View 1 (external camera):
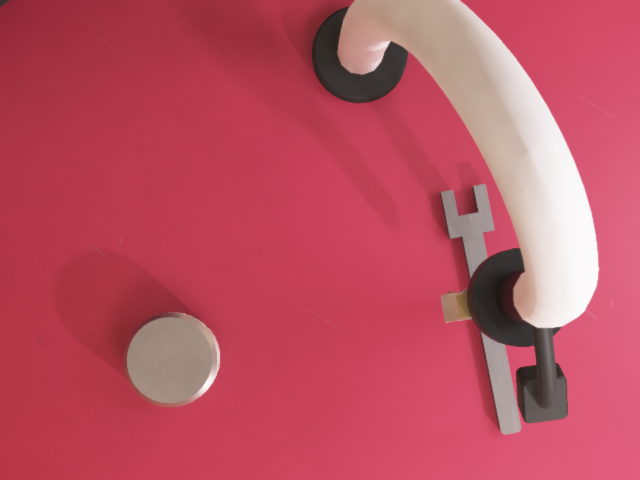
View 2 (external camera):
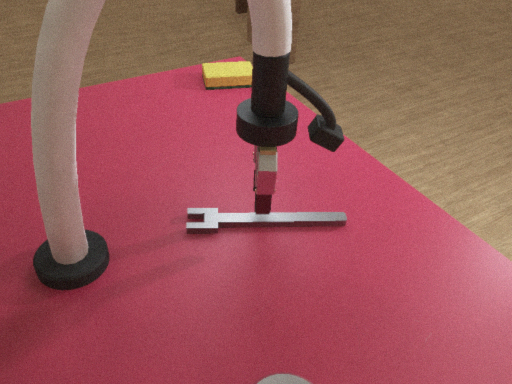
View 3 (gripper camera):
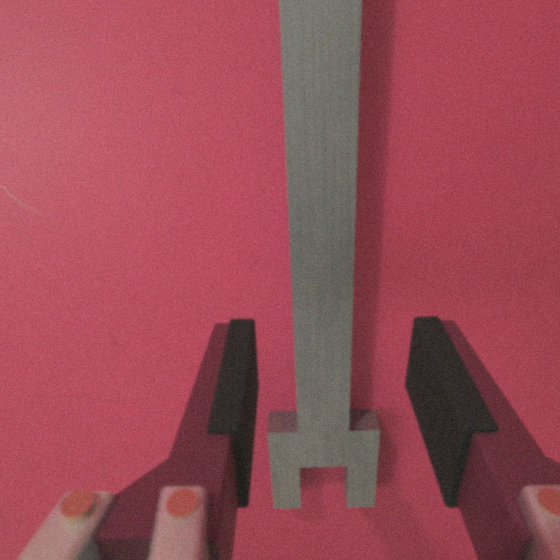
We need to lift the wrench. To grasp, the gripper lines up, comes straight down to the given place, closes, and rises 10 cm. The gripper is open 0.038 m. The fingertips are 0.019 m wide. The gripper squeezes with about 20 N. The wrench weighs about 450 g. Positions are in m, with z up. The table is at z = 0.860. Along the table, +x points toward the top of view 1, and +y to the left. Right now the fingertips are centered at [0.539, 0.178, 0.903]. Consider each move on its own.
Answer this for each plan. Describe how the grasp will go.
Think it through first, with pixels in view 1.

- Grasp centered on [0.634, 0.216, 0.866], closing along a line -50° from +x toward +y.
Open fingertips: [426, 210] and [457, 184]
Their height above the table: 0.006 m
Way in: clear.
The fingers overlap it by 0.005 m from their tips.
Width at the pads: 0.017 m
Once gripped, the pads press on it about 15° from head-on.
Weight: about 450 g
Center of mass: [484, 298], 0.101 m horizontally from the middle of where it's gripped
That's more twist than the pads can resist.
Answer: It swings in the fingers, since they grip too far from its center of mass.

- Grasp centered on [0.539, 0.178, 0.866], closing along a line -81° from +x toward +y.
Open fingertips: [463, 301] and [503, 295]
Their height above the table: 0.006 m
Way in: clear.
The fingers overlap it by 0.005 m from their tips.
Width at the pads: 0.018 m
Once gripped, the pads press on it head-on.
Weight: about 450 g
Center of mass: [484, 298], 0.000 m horizontally from the middle of where it's gripped
The pads can hold that.
Answer: It's held firmly, and lifts cleanly.

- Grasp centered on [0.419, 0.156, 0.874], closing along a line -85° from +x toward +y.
Open fingertips: [489, 430] and [531, 426]
Their height above the table: 0.014 m
Way in: clear.
Between the pads: nothing. They close 0.003 m short of it.
Answer: The fingers miss it, and close on air.

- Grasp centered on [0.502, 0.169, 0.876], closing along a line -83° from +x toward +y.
Open fingertips: [474, 340] and [515, 336]
Their height above the table: 0.016 m
Way in: clear.
Between the pads: nothing. They close 0.005 m short of it.
Answer: The fingers miss it, and close on air.

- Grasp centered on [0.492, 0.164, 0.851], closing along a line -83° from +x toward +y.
Open fingertips: [476, 350] and [516, 346]
Their height above the table: -0.009 m
Way in: a finger hits the table at [478, 362].
Answer: A finger hits the table on the way in.

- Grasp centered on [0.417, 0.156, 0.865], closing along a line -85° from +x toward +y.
Open fingertips: [488, 432] and [529, 428]
Their height above the table: 0.005 m
Way in: clear.
The fingers overlap it by 0.006 m from their tips.
Width at the pads: 0.019 m
Once gripped, the pads press on it head-on.
Weight: about 450 g
Center of mass: [484, 298], 0.121 m horizontally from the middle of where it's gripped
That's more twist than the pads can resist.
Answer: It swings in the fingers, since they grip too far from its center of mass.
